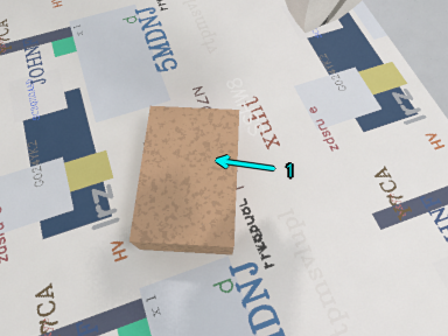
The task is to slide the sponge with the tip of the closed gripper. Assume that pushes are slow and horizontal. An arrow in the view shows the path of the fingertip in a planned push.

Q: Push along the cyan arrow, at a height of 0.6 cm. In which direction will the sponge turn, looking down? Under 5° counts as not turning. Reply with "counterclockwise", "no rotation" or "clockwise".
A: counterclockwise
